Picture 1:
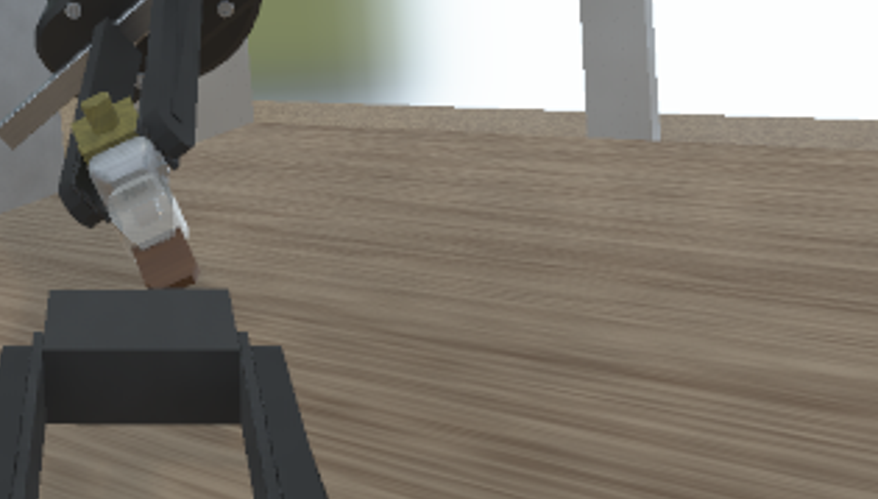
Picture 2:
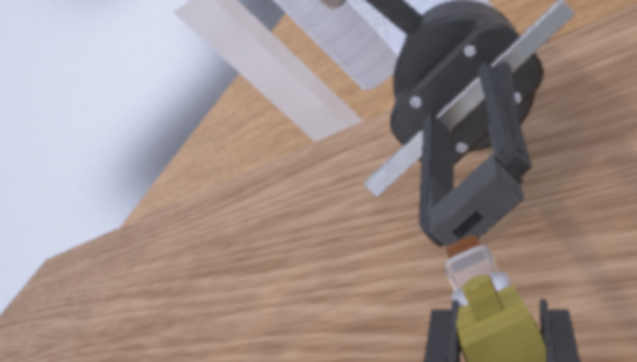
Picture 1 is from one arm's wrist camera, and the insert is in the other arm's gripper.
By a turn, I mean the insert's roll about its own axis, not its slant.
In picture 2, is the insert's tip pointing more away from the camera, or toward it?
away

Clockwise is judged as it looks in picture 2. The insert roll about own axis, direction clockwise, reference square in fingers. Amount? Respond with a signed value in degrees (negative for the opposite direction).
-20.6

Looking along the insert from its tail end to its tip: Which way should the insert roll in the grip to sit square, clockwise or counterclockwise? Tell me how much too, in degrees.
20.6 deg clockwise

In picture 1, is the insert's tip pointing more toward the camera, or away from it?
toward
